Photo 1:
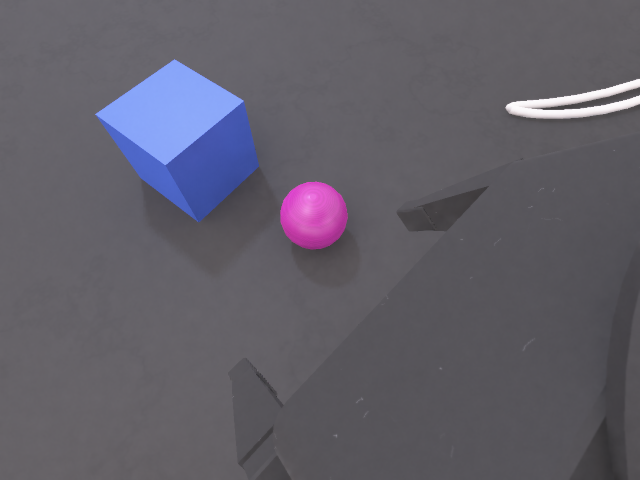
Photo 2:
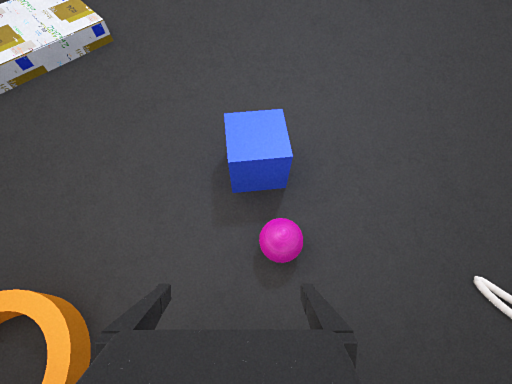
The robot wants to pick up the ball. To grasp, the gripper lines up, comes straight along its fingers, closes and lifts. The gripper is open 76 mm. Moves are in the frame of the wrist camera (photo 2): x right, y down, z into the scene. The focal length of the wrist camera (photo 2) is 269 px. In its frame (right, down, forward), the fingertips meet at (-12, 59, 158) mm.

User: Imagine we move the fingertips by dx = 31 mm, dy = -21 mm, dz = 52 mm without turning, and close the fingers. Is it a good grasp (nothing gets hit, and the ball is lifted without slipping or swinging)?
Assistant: Yes
